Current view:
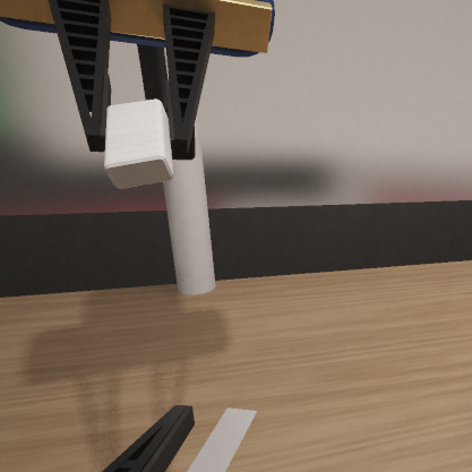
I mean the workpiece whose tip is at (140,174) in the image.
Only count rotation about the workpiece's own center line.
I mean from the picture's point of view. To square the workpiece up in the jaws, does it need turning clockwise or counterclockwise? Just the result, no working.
clockwise
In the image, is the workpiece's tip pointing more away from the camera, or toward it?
toward
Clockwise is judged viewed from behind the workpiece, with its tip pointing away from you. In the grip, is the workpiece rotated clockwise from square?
yes
